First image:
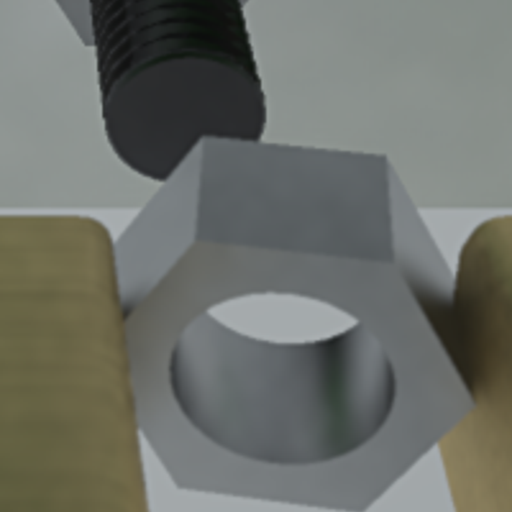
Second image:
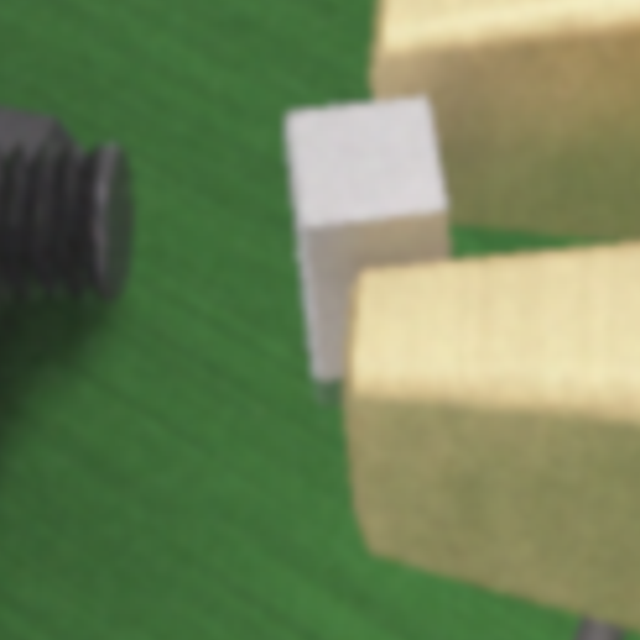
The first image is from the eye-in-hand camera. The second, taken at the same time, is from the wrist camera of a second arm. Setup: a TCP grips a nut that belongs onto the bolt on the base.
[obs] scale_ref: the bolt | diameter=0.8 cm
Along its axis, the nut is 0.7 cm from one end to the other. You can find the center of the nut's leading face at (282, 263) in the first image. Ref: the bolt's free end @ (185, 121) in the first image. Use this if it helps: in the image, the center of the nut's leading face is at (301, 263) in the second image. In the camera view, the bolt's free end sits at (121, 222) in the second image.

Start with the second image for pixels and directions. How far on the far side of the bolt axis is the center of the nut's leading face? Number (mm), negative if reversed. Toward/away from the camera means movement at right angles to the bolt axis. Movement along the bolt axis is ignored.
-3
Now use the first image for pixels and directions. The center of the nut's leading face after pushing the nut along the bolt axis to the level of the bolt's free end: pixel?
(251, 131)
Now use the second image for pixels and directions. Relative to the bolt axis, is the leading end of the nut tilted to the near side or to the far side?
near side
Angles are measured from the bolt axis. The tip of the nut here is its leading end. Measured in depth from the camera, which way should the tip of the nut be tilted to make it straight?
Away from the camera
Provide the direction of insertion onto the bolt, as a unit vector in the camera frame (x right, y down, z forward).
[-1.00, 0.00, 0.01]
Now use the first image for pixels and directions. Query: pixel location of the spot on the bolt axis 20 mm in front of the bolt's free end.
(246, 454)
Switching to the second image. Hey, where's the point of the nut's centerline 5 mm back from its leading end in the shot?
(404, 250)
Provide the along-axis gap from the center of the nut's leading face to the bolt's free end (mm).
9
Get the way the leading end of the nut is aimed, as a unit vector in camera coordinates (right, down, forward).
[-0.99, 0.11, -0.12]
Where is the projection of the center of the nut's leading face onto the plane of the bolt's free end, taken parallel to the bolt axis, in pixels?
(110, 262)
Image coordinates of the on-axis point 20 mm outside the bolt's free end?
(527, 224)
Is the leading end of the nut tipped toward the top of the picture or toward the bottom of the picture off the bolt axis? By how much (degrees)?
7 degrees down
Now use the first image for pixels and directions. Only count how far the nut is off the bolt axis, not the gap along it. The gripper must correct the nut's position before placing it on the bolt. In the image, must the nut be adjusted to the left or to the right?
To the left
